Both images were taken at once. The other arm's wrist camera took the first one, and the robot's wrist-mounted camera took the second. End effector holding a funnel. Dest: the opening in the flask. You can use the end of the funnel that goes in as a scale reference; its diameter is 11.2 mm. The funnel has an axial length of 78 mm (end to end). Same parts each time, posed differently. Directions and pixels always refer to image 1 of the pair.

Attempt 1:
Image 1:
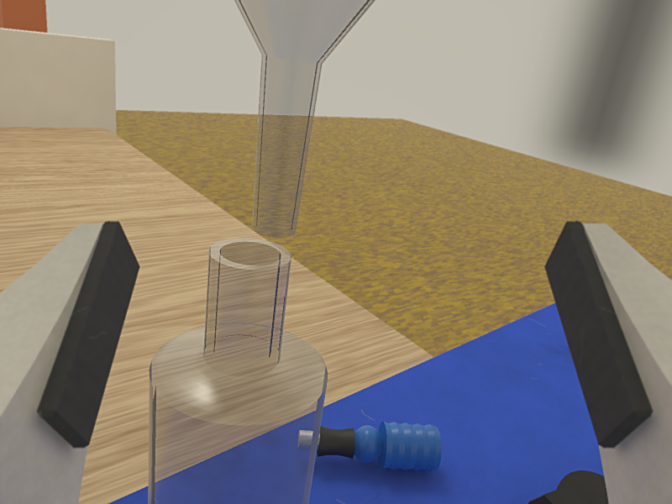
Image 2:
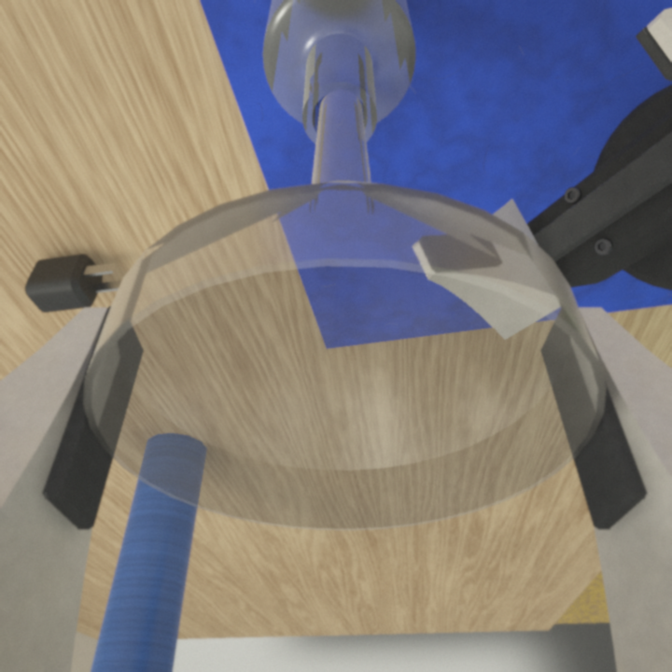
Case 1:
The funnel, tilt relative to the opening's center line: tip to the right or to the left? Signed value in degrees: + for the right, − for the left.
0
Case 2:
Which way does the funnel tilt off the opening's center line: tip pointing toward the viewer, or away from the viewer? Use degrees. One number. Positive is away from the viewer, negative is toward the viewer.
0
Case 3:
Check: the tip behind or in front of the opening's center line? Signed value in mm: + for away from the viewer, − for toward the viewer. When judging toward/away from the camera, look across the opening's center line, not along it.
+1.7

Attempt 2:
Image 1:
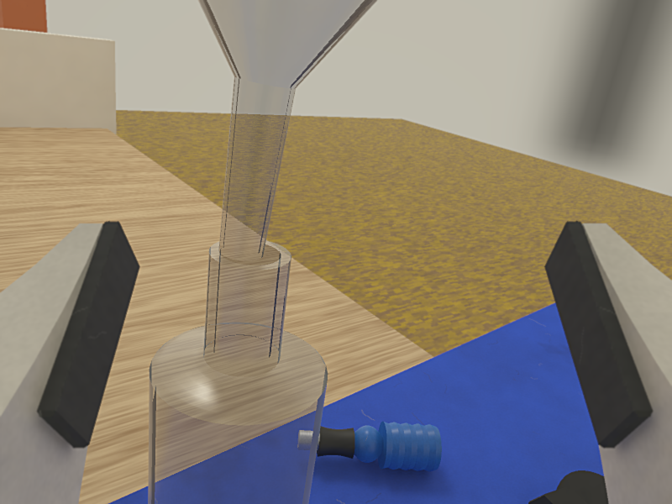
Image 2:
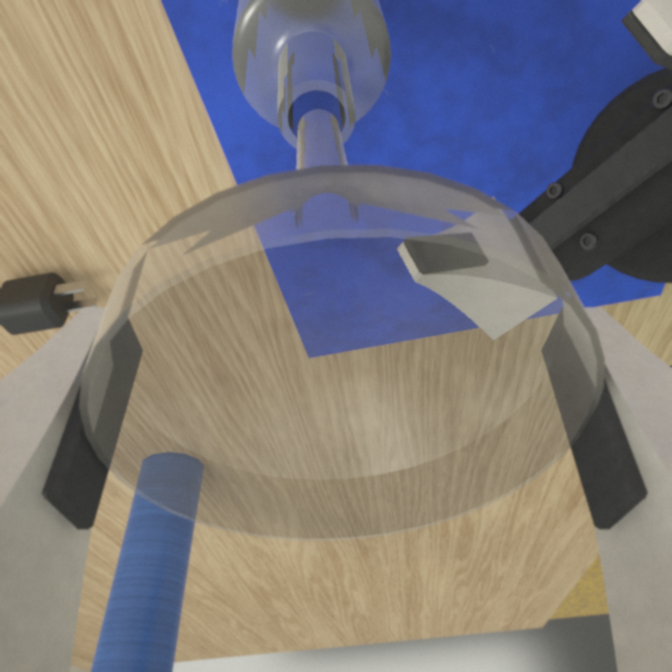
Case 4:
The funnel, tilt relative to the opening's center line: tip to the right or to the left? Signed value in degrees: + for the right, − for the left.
-3
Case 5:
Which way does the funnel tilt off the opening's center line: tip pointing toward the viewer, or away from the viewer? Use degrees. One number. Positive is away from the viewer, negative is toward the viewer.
-1
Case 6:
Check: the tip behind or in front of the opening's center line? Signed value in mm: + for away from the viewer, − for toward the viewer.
-1.2

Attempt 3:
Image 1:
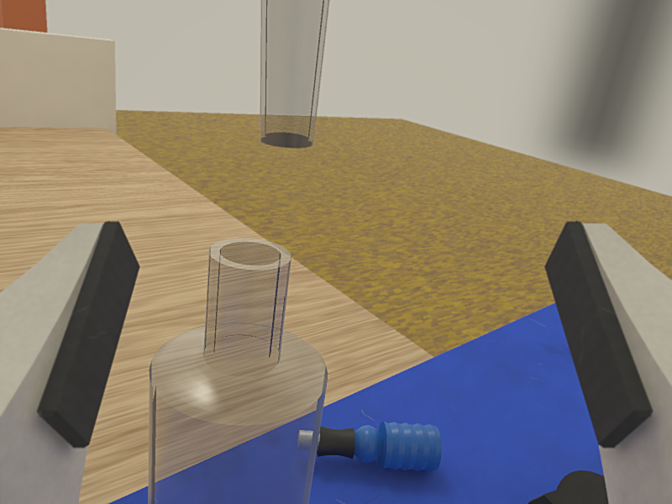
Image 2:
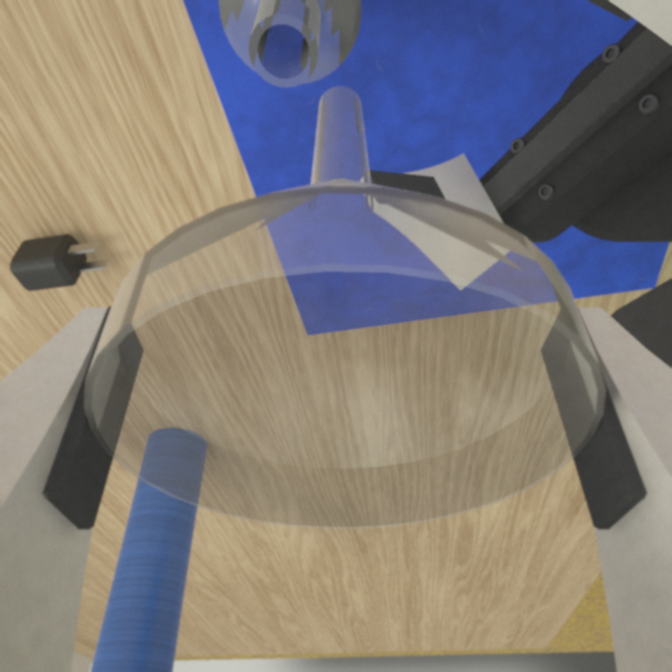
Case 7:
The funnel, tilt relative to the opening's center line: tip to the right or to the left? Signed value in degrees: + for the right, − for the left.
+2
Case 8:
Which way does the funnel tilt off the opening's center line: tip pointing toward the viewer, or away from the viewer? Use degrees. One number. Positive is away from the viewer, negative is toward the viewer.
+1
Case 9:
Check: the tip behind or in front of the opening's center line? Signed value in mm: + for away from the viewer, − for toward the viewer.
-12.9

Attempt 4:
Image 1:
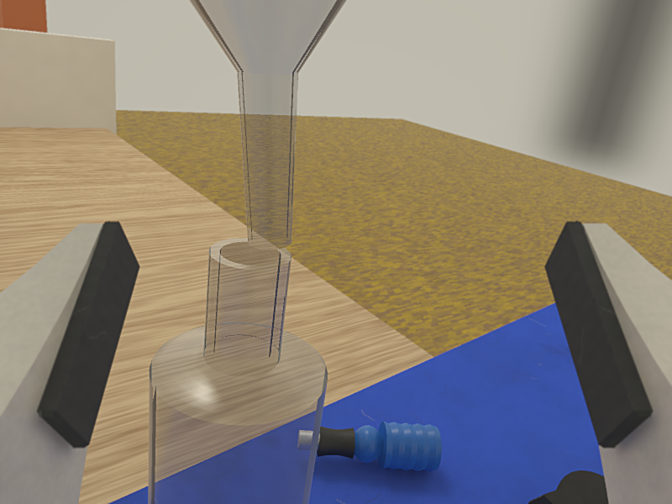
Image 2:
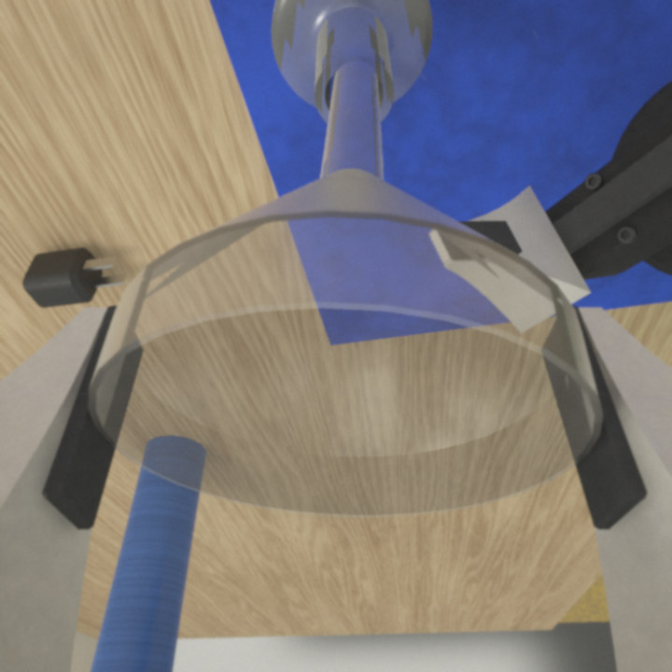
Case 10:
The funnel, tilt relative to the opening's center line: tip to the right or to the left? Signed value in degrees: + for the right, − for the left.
+6
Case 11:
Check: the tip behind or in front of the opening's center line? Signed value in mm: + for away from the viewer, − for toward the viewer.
+1.5

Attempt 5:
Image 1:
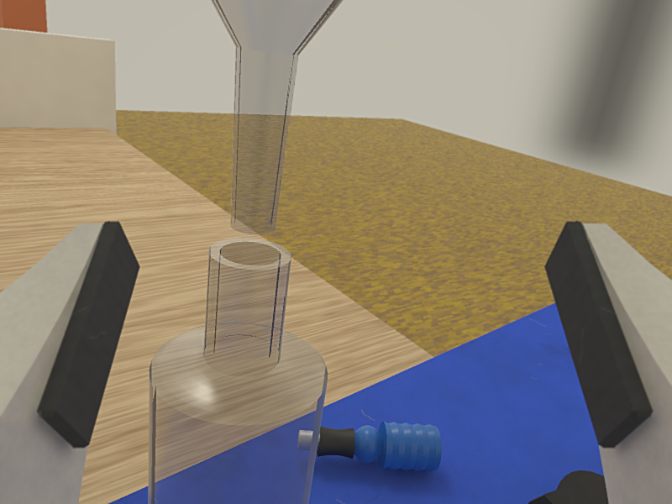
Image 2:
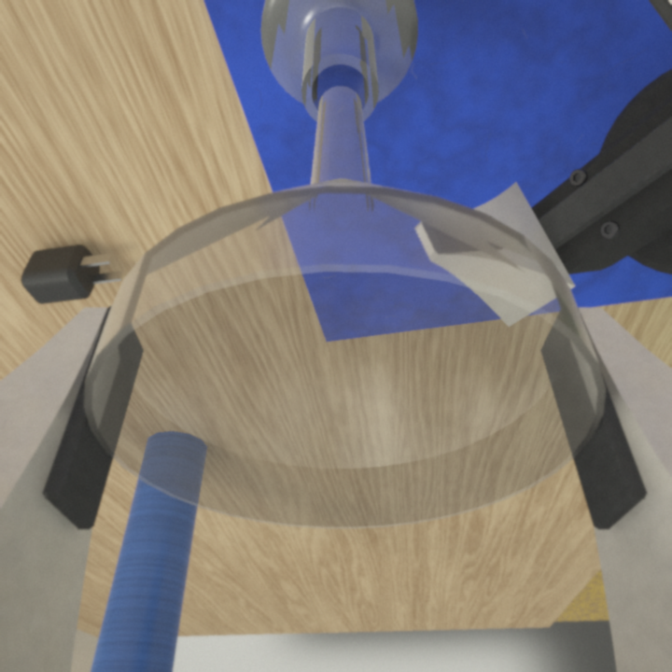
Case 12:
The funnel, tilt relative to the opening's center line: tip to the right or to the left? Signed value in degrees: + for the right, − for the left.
0
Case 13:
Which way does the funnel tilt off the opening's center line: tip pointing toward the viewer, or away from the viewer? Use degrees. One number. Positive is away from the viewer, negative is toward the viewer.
0
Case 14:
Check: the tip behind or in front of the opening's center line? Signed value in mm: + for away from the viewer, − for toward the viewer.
0.0

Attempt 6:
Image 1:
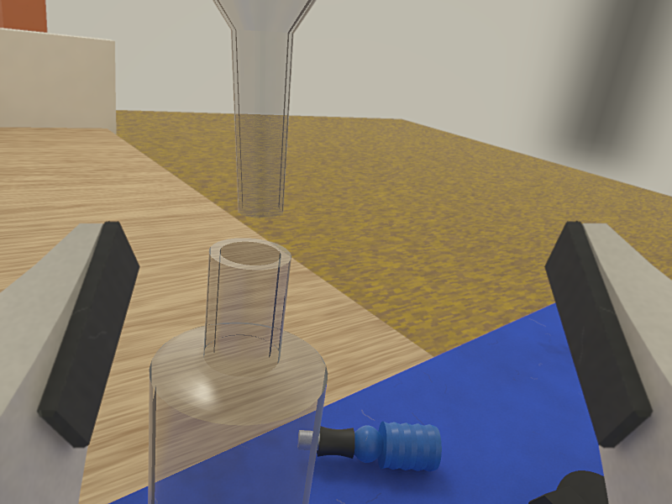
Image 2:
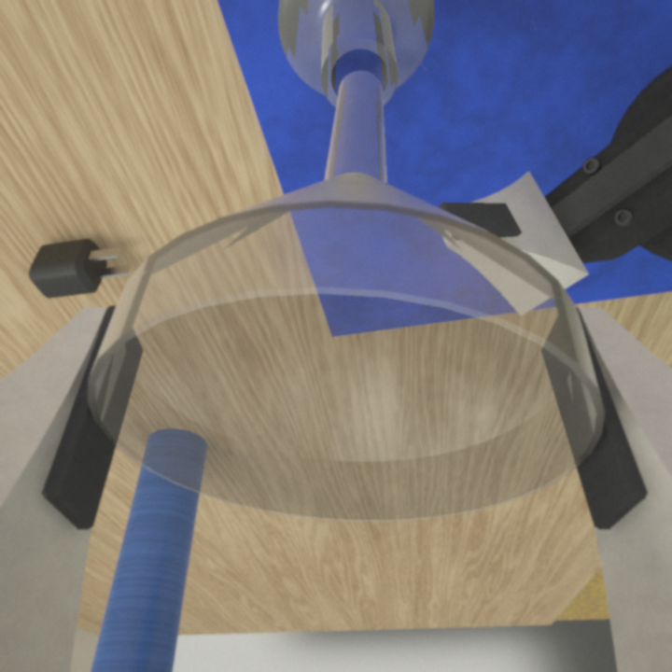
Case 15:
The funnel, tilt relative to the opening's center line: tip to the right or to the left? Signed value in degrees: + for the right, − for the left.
+4
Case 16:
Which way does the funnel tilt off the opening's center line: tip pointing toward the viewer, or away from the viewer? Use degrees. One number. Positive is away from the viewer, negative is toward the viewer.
-2
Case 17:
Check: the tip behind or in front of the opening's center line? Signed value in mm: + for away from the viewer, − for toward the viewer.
+0.6
